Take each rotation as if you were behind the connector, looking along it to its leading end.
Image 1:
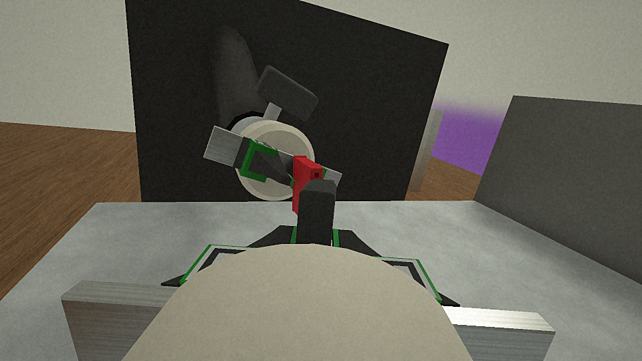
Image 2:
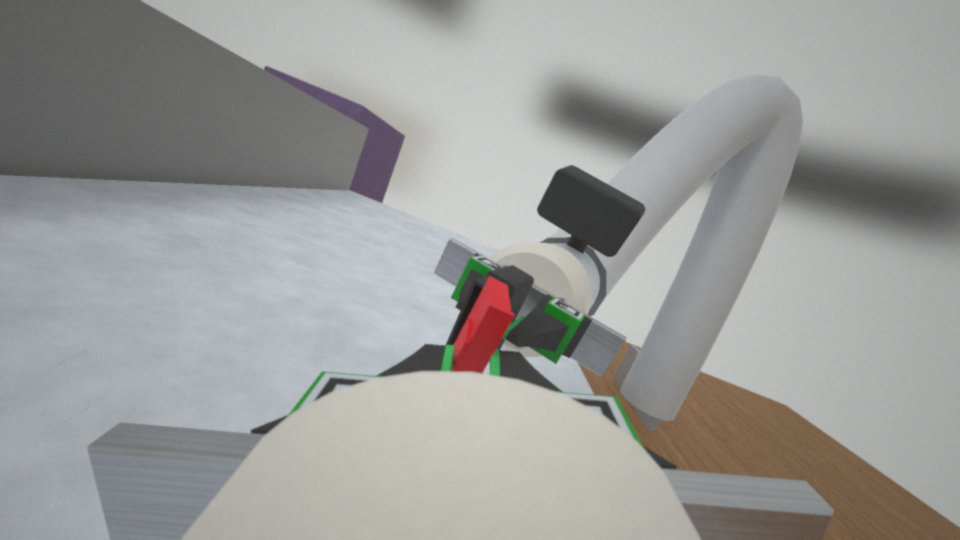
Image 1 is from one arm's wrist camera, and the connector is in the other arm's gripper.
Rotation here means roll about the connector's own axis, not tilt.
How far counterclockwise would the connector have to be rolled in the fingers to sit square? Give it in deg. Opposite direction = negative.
21
